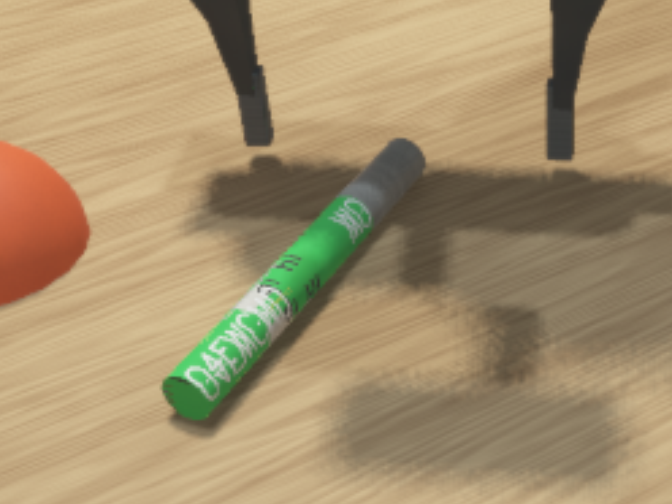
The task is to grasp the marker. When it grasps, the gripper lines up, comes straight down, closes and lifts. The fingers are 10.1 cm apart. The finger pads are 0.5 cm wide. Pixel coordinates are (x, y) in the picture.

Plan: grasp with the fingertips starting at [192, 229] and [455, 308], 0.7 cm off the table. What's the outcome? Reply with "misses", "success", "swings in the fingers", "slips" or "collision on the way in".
success
